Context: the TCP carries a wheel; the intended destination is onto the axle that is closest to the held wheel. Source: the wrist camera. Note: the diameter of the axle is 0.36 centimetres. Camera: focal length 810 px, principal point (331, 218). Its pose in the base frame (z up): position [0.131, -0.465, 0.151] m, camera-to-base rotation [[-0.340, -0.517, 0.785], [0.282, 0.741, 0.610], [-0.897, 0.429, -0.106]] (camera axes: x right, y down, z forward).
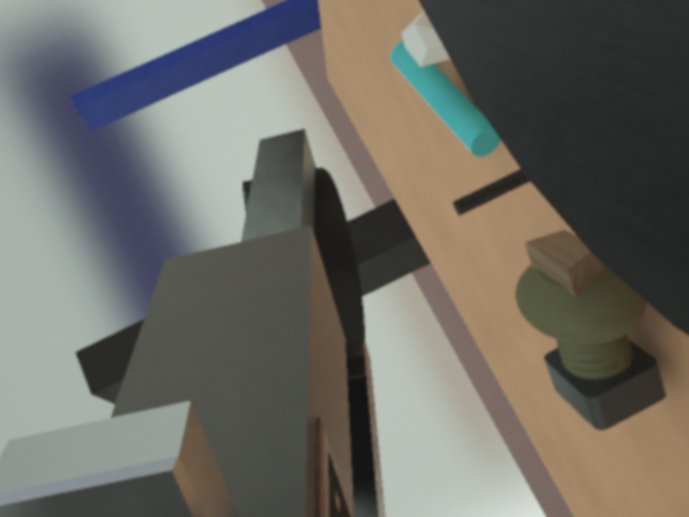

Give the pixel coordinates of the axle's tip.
(456, 208)
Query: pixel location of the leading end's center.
(342, 260)
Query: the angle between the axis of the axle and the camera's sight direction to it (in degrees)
76°
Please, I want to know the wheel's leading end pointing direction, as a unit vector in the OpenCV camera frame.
[0.97, -0.19, 0.13]
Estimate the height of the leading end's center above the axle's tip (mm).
27.8 mm
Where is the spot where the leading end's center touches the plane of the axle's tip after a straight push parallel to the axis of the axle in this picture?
(450, 207)
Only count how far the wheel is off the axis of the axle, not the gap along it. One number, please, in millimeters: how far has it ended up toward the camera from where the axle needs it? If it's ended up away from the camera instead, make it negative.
-4.2 mm
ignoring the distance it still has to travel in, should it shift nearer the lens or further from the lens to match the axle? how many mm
nearer the lens, 4.2 mm
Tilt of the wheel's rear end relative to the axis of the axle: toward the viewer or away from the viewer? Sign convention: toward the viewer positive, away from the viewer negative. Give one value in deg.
3
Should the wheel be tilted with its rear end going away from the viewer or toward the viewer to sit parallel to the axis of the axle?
away
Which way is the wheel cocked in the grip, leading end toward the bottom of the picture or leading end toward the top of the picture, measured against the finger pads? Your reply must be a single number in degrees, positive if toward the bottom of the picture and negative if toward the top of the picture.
8
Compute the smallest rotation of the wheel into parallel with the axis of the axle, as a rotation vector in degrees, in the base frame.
[-13, -8, 0]
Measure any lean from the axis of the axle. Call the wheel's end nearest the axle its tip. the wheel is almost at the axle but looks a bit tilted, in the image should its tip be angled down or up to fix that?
its tip should be angled up.
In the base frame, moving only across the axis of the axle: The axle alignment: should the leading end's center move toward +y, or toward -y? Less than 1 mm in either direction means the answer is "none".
-y
